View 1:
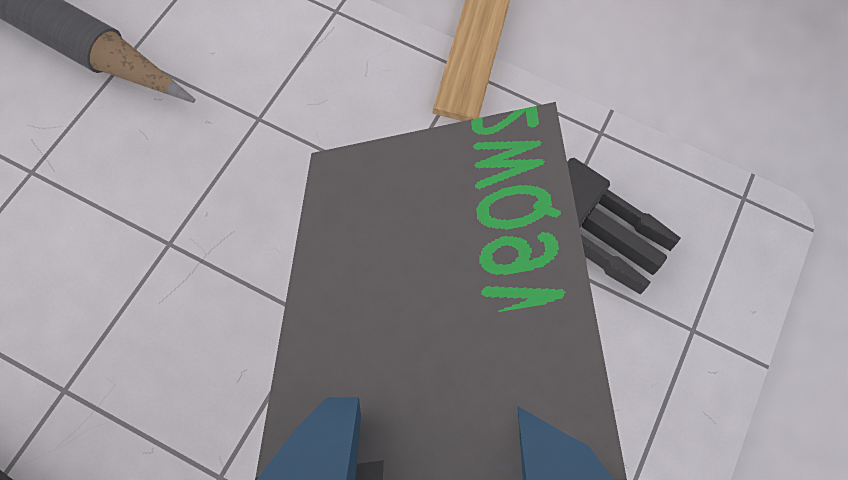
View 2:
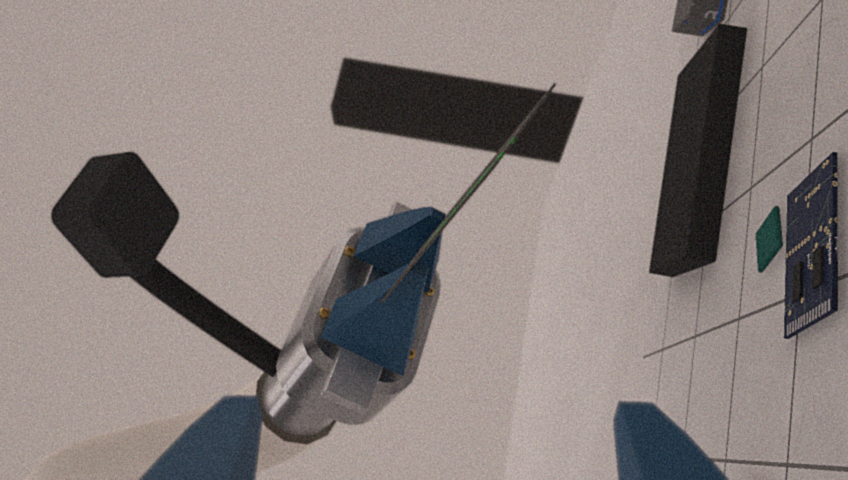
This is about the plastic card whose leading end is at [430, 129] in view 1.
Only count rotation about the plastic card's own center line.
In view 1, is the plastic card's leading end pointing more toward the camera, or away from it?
Away
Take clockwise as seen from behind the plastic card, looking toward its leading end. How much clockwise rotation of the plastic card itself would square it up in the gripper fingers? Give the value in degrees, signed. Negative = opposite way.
15
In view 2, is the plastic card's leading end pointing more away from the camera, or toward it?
Toward
